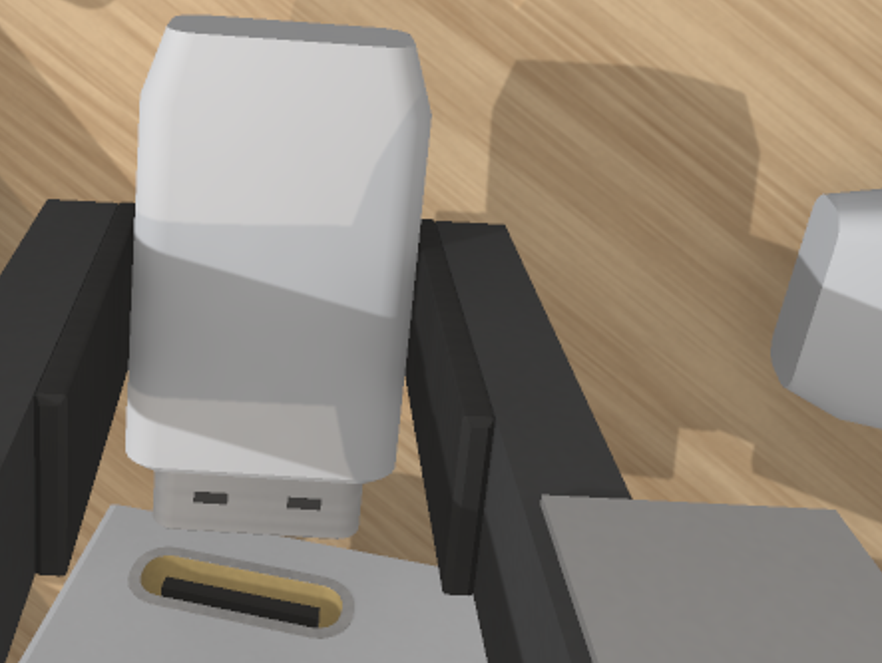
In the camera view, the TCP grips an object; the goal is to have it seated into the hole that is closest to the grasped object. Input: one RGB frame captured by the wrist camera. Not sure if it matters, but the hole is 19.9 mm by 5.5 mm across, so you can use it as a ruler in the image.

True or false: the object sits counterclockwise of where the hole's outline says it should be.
True.

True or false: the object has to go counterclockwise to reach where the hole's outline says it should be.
False.

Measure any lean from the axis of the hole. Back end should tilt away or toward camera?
toward

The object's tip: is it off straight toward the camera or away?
Toward, by 3°.

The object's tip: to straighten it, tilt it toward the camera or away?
Away, by 3°.

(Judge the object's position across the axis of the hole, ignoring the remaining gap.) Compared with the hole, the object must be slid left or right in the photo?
Left
